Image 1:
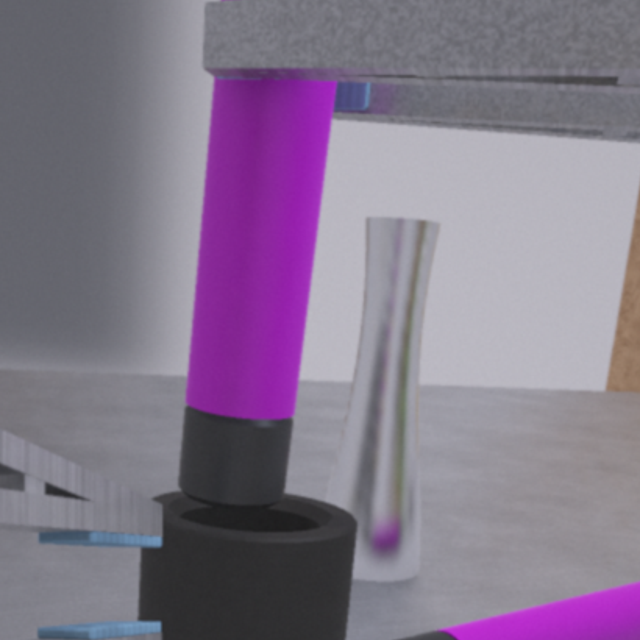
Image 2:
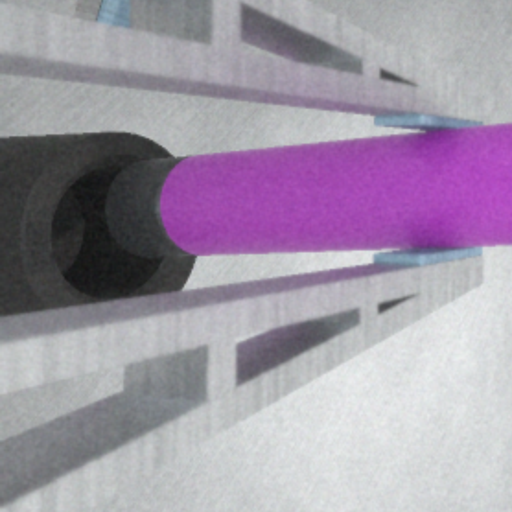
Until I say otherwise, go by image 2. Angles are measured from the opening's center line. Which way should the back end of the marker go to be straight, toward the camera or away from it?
Away from the camera, by 3°.
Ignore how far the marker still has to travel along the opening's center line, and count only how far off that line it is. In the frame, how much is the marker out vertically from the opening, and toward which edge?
3.6 mm, toward the top edge
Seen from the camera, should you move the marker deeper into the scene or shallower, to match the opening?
Shallower
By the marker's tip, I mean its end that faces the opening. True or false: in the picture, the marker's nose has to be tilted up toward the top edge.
True
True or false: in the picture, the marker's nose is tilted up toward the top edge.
False
